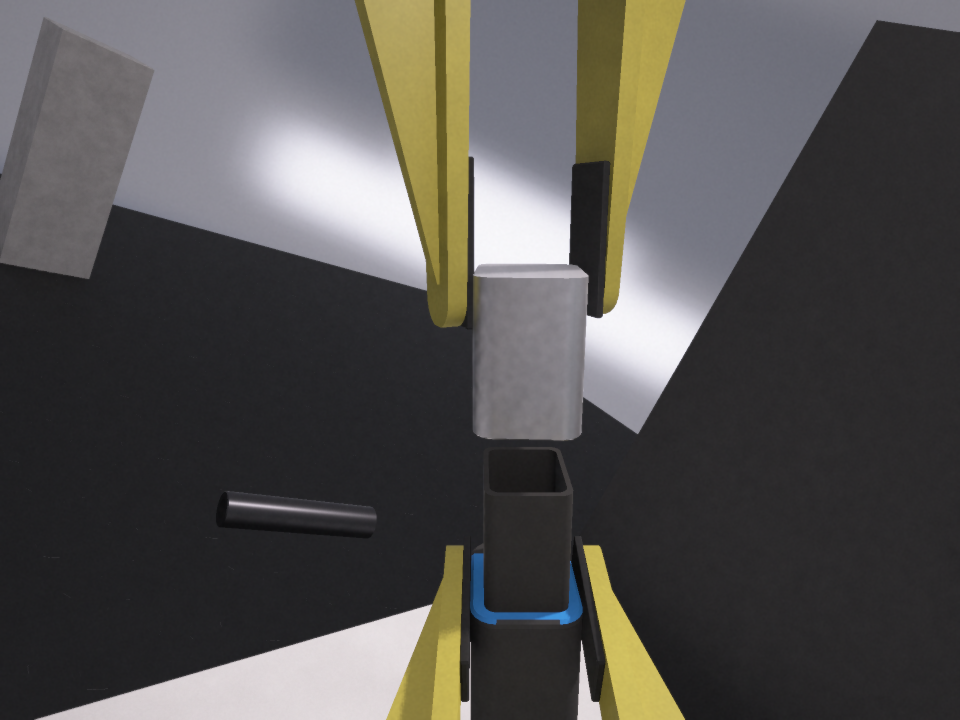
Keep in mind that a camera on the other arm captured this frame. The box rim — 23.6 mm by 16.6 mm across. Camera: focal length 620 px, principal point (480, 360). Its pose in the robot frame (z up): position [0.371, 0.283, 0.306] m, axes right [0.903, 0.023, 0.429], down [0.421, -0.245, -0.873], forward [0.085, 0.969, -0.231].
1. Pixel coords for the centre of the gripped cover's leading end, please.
(525, 416)
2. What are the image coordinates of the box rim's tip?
(525, 469)
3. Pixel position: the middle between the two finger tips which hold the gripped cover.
(524, 318)
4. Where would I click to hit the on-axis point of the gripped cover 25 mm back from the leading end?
(528, 293)
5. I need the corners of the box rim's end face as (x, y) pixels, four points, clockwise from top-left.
(483, 446), (559, 446), (575, 496), (484, 496)
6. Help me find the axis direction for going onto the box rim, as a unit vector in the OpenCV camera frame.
[0.00, 0.97, 0.25]
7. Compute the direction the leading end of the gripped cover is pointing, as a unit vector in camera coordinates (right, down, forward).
[0.00, 0.97, 0.24]
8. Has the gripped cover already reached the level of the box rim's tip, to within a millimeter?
No
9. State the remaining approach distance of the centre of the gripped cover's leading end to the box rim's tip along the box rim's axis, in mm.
9.9 mm
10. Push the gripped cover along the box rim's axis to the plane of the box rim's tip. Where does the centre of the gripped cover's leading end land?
(524, 461)
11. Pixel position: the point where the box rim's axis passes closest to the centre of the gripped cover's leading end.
(526, 422)
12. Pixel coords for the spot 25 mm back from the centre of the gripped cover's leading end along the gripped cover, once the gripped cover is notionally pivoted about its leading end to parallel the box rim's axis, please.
(528, 293)
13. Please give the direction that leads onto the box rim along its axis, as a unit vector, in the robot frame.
[0.43, 0.00, -0.90]
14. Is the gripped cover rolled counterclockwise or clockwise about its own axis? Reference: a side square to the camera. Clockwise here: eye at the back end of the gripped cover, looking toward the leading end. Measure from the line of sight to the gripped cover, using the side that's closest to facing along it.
Counterclockwise
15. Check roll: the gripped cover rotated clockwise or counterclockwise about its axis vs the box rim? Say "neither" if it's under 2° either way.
Clockwise
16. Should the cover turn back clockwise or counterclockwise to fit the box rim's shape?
counterclockwise
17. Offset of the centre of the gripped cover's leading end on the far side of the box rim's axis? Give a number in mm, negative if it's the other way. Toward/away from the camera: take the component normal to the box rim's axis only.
4.0
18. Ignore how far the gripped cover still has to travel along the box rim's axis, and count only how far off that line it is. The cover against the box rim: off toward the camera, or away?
away
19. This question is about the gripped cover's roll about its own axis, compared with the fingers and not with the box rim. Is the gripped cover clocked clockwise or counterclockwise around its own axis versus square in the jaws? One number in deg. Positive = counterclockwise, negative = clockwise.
-27
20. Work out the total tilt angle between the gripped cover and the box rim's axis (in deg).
0°
